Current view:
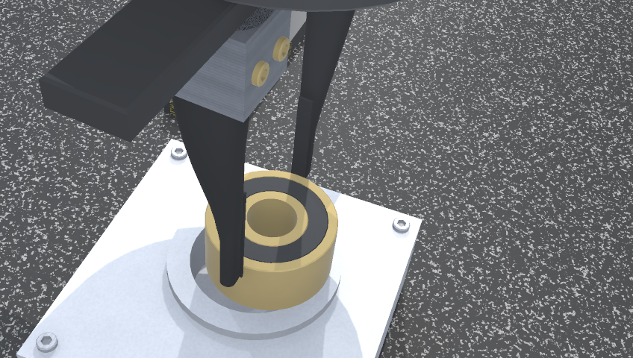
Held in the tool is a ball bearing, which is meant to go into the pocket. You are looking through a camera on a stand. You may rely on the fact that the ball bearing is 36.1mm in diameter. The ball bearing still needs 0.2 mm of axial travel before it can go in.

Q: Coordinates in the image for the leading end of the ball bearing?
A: (268, 257)

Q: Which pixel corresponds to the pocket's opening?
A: (255, 258)

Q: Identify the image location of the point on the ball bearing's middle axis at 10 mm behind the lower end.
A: (270, 235)

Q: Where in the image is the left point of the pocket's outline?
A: (190, 254)

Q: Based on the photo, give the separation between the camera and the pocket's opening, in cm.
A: 22.6 cm

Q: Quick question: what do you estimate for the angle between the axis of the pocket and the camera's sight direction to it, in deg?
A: 37

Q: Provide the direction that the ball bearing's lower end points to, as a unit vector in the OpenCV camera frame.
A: [-0.10, 0.69, 0.72]

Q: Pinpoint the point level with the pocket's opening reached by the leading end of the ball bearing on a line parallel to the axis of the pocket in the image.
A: (268, 257)

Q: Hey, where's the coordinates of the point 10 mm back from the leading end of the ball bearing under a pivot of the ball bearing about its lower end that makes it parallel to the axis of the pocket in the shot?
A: (270, 235)

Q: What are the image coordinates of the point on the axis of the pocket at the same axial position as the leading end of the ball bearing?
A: (255, 258)

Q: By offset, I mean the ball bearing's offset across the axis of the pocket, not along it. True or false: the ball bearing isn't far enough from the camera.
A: False

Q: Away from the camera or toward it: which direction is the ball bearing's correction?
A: Toward the camera.

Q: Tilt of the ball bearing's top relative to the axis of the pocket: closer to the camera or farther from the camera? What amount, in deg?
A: 0 deg

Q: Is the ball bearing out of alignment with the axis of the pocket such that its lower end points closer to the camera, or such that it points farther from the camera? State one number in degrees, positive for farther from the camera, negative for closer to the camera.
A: 0
